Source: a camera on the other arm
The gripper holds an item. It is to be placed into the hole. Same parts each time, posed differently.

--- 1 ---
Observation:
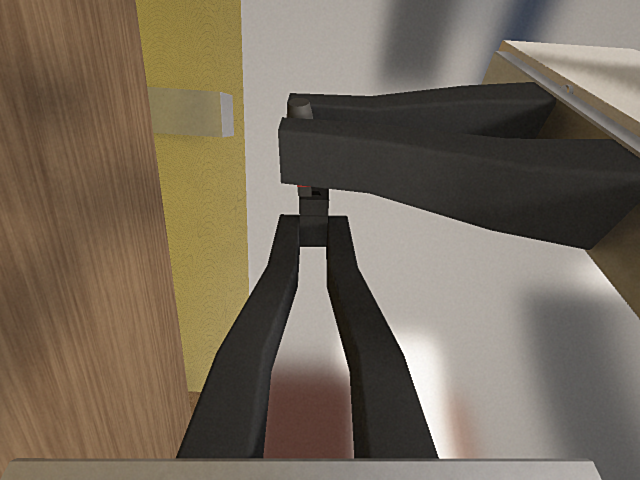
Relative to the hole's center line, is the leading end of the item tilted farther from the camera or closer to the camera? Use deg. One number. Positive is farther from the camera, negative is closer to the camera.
2.0

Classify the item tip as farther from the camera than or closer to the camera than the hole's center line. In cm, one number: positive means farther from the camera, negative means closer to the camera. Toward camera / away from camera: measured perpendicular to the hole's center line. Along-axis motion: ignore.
-0.67

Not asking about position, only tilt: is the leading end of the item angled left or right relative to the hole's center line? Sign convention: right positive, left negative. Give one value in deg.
2.7
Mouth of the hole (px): [314, 193]
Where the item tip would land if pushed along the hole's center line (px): [305, 205]

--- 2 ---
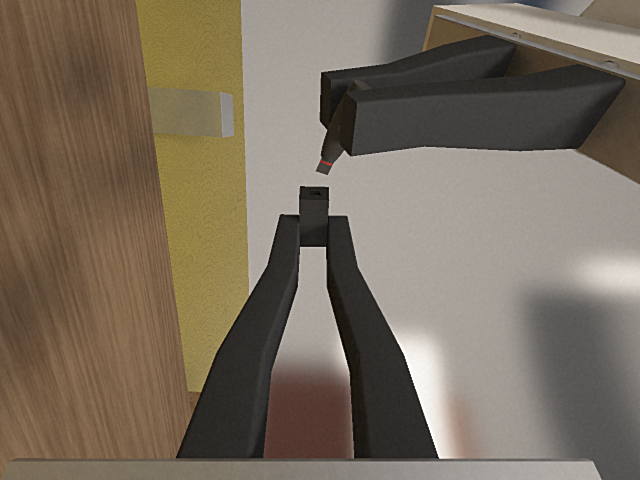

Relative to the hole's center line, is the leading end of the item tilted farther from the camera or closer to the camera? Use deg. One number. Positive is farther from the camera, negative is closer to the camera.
0.9

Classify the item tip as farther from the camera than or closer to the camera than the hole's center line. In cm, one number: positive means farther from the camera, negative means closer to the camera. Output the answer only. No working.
0.14

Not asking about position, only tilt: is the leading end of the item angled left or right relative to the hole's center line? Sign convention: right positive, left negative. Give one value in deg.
-20.2
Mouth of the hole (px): [314, 193]
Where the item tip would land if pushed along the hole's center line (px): [320, 190]

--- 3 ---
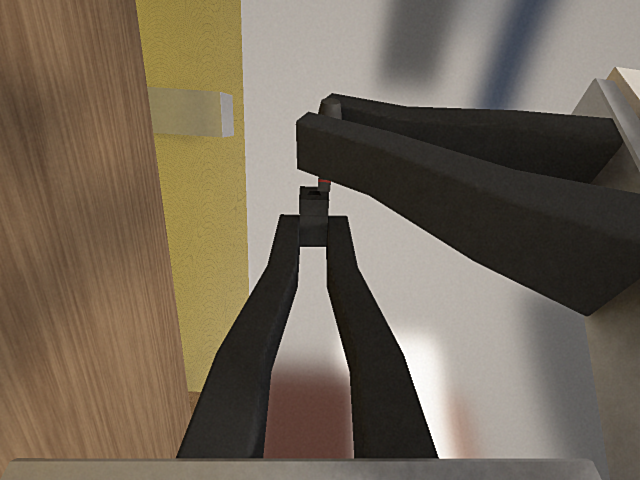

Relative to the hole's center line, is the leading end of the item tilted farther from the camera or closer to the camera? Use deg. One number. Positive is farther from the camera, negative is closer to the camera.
-2.3

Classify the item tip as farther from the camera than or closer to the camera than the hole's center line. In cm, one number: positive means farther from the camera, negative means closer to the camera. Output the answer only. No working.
-0.02

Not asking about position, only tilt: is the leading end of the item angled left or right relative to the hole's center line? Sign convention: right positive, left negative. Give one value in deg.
-1.4
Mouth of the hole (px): [314, 193]
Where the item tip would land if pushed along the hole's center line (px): [323, 193]

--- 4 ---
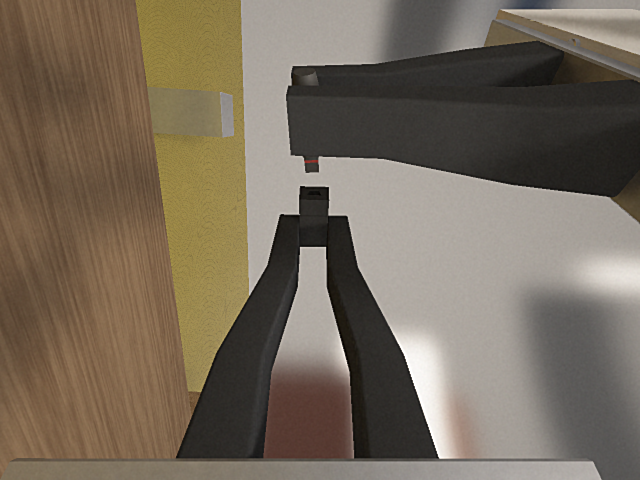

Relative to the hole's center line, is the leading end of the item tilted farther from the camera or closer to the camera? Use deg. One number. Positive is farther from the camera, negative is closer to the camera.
4.0

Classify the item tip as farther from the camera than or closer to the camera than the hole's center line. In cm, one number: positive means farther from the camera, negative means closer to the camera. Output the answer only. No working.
-0.25

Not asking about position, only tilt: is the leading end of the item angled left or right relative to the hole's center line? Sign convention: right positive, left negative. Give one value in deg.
4.3
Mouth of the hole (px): [314, 193]
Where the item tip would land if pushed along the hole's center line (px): [312, 197]

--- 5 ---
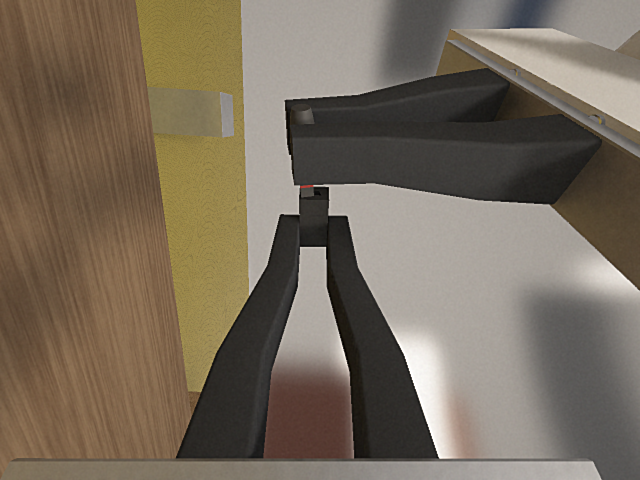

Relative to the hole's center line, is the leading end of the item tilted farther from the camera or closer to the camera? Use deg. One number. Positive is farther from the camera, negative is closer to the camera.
-0.9

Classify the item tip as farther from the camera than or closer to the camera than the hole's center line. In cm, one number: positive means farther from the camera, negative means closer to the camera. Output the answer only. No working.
-0.22

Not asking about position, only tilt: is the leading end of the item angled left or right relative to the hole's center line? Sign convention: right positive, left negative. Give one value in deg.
3.2
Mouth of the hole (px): [314, 193]
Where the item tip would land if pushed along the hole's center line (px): [307, 197]

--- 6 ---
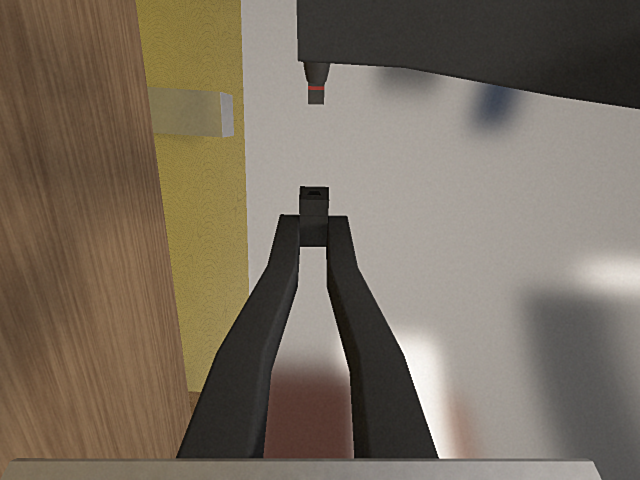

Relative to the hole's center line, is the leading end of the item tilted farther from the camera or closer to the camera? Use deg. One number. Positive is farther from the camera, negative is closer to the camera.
0.0

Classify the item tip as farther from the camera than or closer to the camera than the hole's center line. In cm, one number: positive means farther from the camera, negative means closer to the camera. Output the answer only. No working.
0.00

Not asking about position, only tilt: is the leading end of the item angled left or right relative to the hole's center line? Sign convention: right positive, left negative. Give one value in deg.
0.0
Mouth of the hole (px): [314, 193]
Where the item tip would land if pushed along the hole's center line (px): [314, 193]
